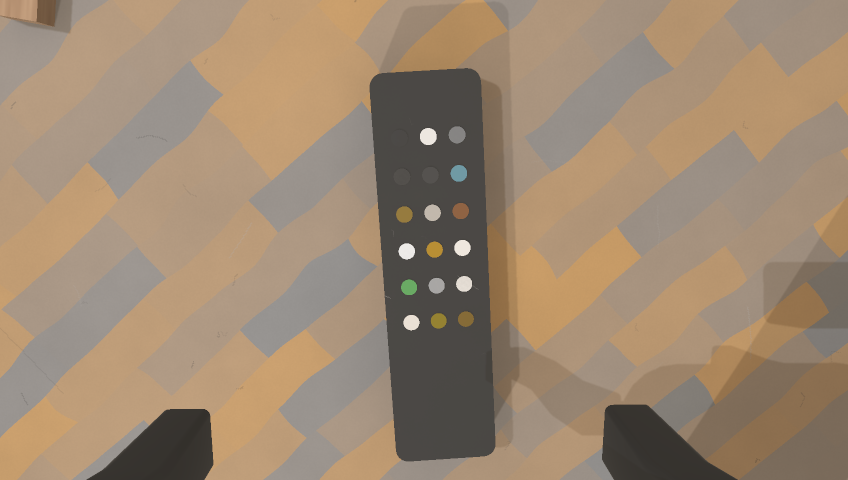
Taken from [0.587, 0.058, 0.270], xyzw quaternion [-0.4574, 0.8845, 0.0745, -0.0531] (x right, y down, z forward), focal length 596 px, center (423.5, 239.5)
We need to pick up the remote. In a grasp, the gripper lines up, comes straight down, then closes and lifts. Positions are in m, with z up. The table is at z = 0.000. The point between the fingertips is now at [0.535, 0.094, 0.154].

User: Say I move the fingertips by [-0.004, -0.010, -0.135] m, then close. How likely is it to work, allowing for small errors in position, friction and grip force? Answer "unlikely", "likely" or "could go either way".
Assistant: could go either way
